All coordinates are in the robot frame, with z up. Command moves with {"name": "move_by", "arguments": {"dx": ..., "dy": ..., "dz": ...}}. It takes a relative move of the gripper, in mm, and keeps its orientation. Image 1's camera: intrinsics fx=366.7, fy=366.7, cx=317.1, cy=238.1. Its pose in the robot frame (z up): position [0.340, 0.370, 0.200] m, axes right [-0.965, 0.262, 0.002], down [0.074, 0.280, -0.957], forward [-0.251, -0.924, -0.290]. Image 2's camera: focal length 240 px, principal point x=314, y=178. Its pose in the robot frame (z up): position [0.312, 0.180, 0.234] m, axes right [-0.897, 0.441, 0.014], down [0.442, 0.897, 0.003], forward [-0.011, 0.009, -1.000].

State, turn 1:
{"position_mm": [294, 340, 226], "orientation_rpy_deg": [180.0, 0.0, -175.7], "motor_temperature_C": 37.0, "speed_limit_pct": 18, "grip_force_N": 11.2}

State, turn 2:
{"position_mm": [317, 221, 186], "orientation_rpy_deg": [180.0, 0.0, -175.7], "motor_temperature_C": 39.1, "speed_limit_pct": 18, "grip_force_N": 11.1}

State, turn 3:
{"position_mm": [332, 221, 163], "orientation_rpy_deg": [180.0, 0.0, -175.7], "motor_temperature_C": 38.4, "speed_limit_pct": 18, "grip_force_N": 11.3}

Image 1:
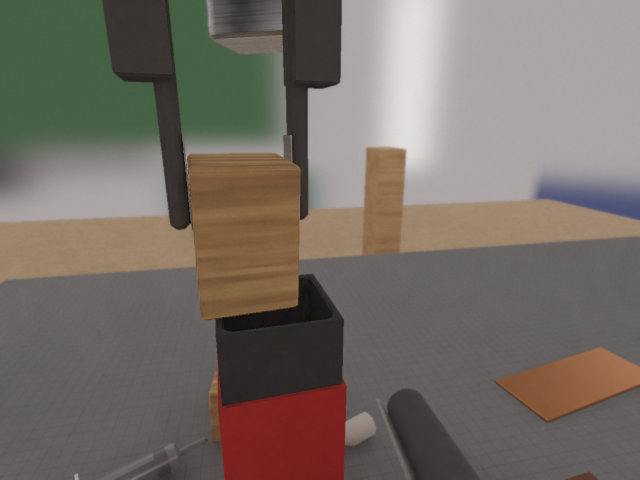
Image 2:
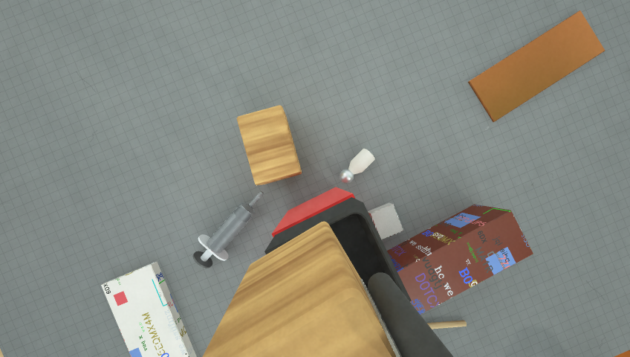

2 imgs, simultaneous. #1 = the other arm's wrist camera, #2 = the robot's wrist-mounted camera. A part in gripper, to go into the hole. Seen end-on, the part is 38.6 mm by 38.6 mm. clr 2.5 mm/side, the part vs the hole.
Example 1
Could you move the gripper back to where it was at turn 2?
{"name": "move_by", "arguments": {"dx": -15, "dy": 0, "dz": 23}}

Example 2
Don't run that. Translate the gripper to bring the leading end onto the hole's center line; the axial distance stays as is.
{"name": "move_by", "arguments": {"dx": -12, "dy": 5, "dz": 0}}
